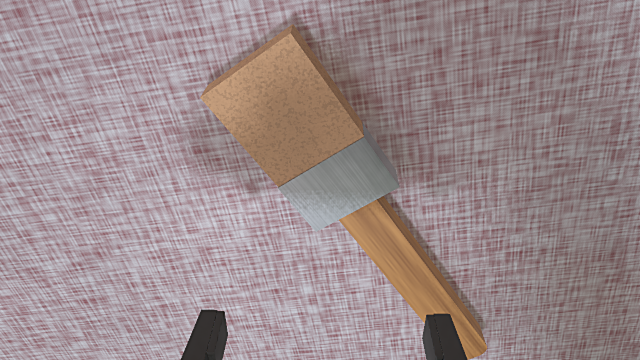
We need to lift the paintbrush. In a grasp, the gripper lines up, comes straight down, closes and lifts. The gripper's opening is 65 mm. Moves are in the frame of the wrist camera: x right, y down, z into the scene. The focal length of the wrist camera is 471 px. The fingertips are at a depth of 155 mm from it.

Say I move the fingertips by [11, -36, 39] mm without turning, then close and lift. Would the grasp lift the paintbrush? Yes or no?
Yes
